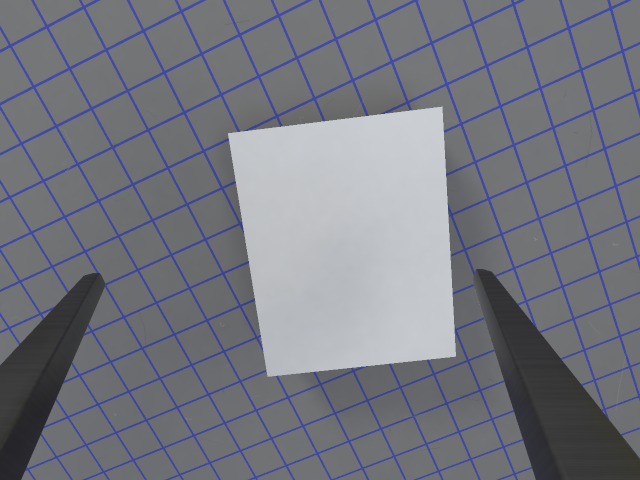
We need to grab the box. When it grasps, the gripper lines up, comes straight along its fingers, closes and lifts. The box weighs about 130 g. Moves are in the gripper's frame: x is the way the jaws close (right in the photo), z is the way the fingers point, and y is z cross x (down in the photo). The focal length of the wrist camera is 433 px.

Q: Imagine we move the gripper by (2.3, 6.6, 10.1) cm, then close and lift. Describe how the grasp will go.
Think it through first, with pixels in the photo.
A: Open fingertips: (250, 222) and (440, 220)
Their height above the table: 0.5 cm
Way in: clear.
The fingers overlap it by 4.6 cm from their tips.
Width at the pads: 9.9 cm
Once gripped, the pads press on it about 5° from head-on.
Weight: about 130 g
Center of mass: (346, 241)
The pads can hold that.
Answer: It's held firmly, and lifts cleanly.
